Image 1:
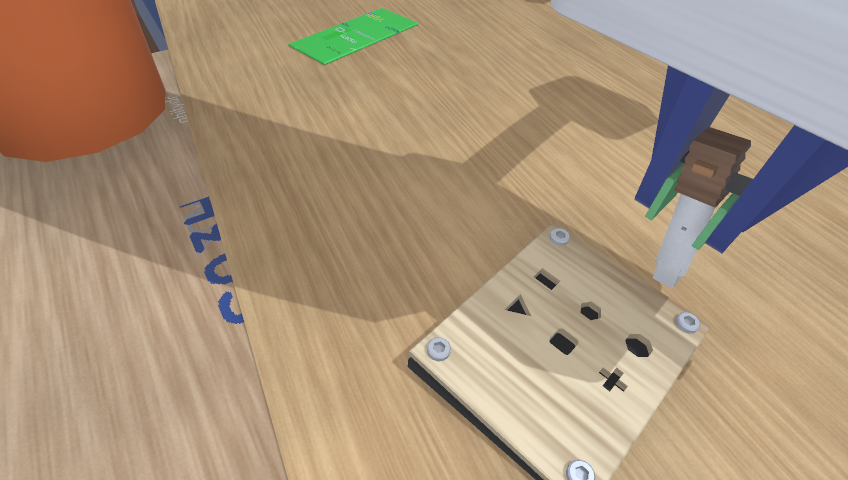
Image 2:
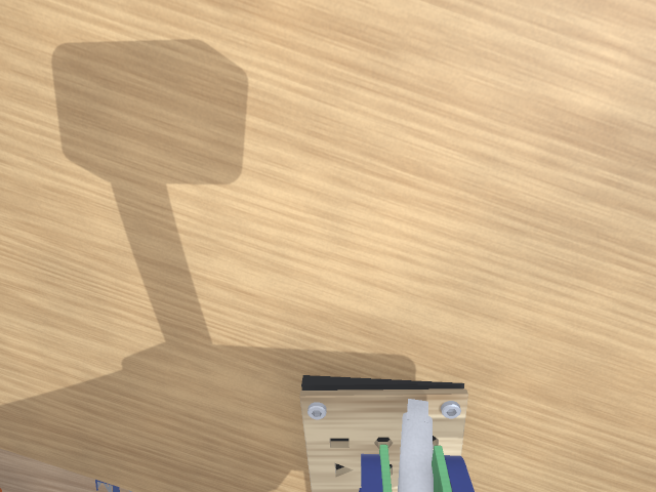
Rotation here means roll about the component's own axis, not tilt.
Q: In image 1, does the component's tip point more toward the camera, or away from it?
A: Away
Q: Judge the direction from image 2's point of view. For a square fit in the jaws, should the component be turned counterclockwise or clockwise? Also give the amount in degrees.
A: 0°
